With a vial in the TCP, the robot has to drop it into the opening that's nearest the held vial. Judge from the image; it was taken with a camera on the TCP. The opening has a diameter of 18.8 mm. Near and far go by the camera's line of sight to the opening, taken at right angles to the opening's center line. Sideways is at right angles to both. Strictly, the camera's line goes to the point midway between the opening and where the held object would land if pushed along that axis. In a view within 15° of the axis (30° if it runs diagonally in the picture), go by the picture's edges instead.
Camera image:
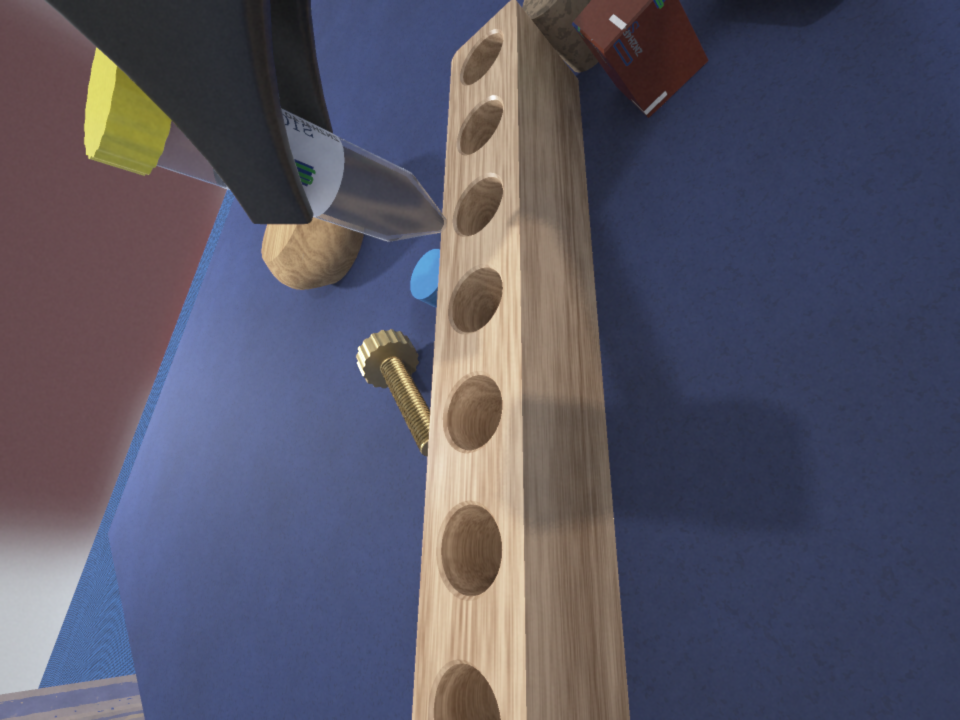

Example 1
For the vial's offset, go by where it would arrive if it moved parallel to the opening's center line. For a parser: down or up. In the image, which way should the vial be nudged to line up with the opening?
up
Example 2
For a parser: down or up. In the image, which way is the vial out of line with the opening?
down
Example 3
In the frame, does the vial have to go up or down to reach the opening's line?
It has to go up in the frame.
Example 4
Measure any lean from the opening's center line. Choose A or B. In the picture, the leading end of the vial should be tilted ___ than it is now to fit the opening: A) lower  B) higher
A
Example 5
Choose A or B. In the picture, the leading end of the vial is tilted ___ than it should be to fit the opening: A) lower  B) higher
B
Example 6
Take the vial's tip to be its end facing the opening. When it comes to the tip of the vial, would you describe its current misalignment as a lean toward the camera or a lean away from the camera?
Away
